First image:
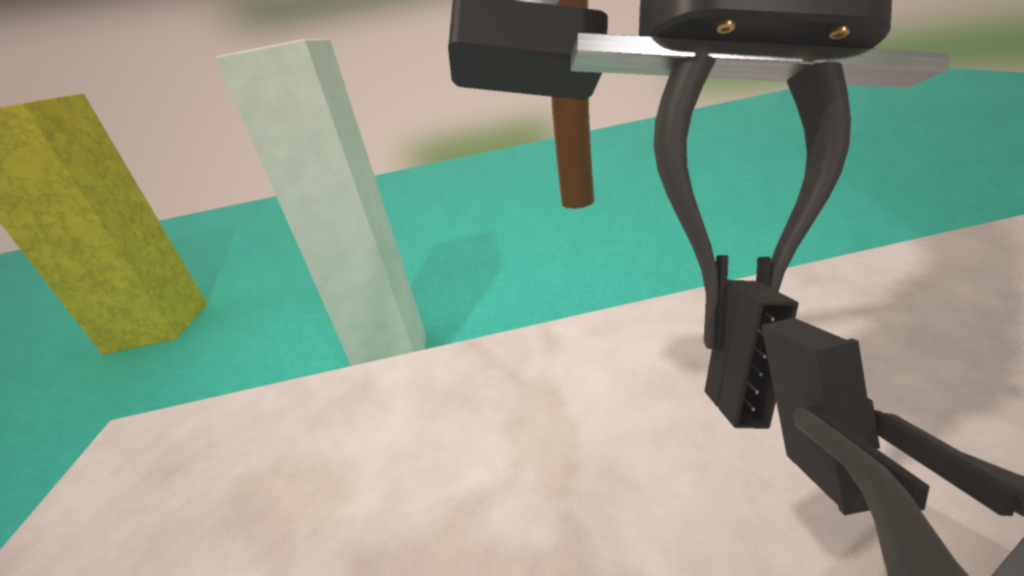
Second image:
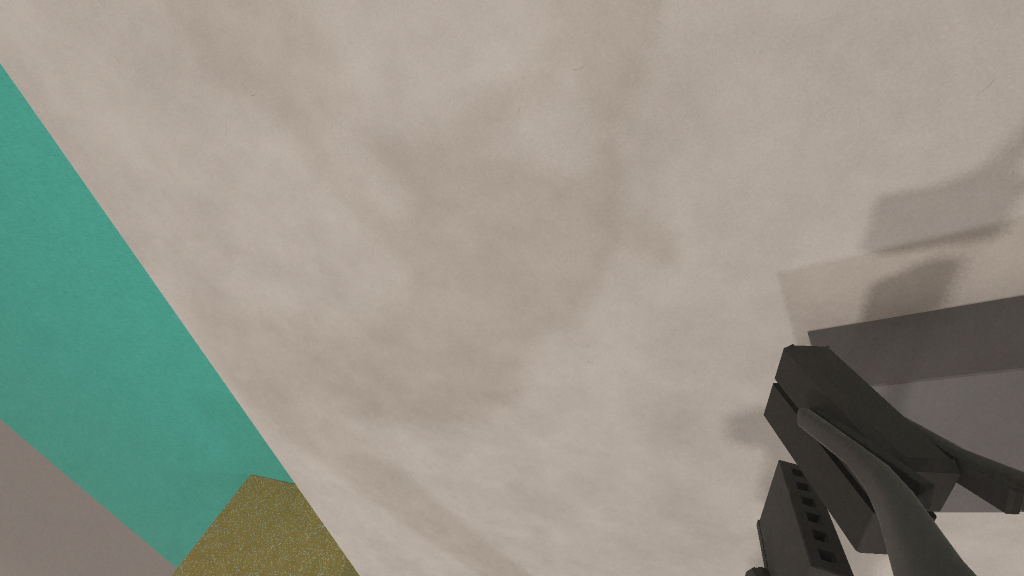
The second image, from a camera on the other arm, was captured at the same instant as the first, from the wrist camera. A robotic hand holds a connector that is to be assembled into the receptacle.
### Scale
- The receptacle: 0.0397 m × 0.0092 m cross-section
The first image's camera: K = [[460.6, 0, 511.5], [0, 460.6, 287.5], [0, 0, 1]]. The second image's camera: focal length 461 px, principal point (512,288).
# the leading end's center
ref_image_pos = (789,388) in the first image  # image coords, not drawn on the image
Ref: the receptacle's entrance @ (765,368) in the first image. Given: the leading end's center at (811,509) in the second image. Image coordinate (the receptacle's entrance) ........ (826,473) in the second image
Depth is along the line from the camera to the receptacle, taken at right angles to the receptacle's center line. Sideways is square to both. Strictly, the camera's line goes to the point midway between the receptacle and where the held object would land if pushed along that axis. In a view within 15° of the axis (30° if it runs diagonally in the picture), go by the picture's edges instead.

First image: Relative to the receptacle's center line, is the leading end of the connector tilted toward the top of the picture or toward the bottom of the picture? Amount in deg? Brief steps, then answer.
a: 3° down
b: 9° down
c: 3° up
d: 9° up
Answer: Leading end at (789,388)
10 mm back along its center line: (811,403)
If it were straight, that would be at (812,407)
The difference has a component of 2.2 px toward the top of the picture
At about 4.08 px/mm, that's 2.2 / 4.08 = 0.5 mm
Its back end leans asin(0.5 / 10) = 3° that way, so its leading end points toward the bottom of the picture
=> a

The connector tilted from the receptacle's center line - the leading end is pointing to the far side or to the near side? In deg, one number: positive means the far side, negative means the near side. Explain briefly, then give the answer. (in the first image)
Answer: If it were straight, the connector would be seen about 42° from end-on
It's seen about 35° from end-on
Its back end leans 42 - 35 = 7° to the near side, so its leading end points to the far side
=> 7

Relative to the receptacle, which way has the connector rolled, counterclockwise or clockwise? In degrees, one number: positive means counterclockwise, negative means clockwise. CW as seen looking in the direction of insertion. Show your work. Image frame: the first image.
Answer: Across its leading end, its midline runs from (773,391) to (805,384)
Matched to the receptacle, that would run from (773,387) to (805,388)
So it's rolled about 18° counterclockwise
=> 18

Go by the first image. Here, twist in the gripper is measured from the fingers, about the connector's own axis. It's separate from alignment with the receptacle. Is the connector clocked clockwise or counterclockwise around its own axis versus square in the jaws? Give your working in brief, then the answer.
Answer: Across its leading end, its midline runs from (773,391) to (805,384)
Square in the fingers, that would run from (773,387) to (805,388)
So it's rolled about 18° counterclockwise
=> Counterclockwise

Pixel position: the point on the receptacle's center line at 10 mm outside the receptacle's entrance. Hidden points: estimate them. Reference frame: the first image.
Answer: (784,384)

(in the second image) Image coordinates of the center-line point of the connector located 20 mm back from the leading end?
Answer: (789,570)

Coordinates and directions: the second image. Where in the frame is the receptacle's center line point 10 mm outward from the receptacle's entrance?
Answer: (814,503)

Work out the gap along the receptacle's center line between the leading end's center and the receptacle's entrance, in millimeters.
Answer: 12.2 mm

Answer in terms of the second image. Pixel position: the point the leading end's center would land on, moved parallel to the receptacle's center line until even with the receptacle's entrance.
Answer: (825,473)

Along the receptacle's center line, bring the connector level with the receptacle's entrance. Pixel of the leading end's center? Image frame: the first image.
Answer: (765,367)
